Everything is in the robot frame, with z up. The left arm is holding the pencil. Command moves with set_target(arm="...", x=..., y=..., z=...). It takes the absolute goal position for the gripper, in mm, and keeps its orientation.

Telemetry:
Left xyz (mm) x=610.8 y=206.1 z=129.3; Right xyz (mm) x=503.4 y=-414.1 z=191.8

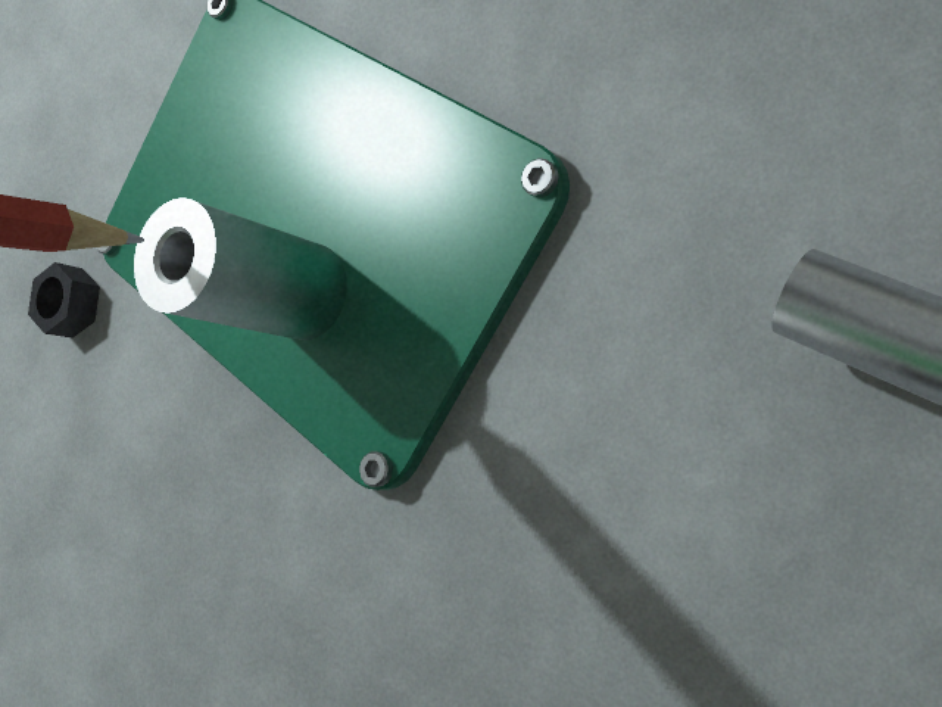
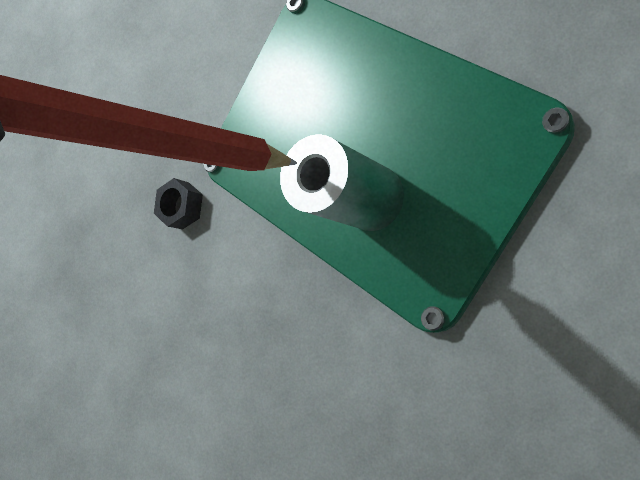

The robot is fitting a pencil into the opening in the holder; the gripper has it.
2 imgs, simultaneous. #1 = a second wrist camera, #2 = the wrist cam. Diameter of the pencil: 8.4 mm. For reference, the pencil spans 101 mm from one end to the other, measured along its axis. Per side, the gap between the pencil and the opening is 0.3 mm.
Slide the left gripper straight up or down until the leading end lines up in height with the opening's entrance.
set_target(arm="left", x=610.8, y=206.1, z=124.3)

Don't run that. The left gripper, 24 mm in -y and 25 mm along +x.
set_target(arm="left", x=635.8, y=182.1, z=129.3)
